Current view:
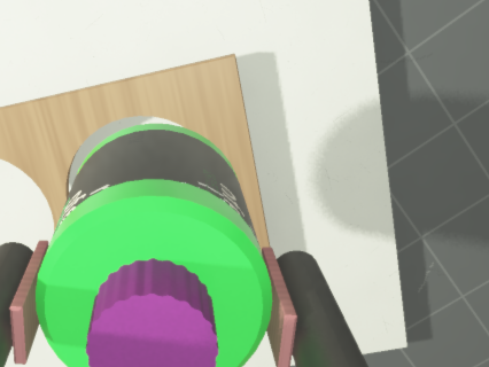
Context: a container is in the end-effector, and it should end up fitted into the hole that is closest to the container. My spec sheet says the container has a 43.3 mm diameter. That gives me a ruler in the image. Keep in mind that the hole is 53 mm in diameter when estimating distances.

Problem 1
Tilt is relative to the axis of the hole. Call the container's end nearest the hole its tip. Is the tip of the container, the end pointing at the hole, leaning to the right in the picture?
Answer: No

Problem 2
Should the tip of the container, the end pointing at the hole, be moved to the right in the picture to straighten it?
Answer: Yes

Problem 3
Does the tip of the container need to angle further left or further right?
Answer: Further right

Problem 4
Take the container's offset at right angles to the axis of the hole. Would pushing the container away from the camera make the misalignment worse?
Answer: No

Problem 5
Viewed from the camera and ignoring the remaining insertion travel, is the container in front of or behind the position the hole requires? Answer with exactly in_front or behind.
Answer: in_front

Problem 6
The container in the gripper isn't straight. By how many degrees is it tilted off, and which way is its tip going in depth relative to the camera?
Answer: 3°, tip toward the camera

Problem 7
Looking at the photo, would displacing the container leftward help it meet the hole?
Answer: Yes

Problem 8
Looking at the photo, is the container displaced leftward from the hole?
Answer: No
